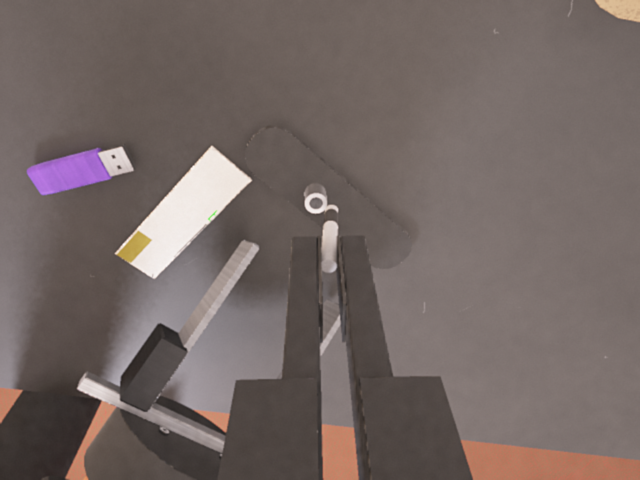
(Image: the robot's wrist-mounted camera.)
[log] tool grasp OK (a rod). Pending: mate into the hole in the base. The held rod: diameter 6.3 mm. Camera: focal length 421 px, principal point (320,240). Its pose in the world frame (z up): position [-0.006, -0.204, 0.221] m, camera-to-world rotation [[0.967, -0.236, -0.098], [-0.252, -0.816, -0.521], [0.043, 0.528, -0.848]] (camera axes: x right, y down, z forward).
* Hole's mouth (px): (316,203)
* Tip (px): (331,210)
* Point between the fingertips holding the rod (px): (328,253)
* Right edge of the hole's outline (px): (323,202)
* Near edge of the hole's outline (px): (315,197)
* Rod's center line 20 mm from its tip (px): (330,232)
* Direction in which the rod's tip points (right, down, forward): [0.05, -0.54, 0.84]
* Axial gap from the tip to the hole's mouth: 3.2 mm
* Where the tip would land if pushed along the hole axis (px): (331,207)
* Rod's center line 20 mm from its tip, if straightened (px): (334,232)

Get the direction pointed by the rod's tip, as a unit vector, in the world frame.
[0.09, -0.01, -1.00]

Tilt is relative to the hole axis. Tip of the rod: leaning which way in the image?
Right

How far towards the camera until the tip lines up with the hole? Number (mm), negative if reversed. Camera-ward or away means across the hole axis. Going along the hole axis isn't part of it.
3.2

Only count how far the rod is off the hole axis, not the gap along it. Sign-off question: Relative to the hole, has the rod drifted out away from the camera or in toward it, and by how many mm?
Out away from the camera, 3.2 mm

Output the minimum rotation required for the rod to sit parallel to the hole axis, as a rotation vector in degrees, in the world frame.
[1, 5, 0]

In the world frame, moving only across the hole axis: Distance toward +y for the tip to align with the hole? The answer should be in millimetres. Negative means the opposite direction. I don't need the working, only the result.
4.2

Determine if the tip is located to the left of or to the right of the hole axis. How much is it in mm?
6.9 mm right

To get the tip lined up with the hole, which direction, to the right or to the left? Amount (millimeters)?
6.9 mm left
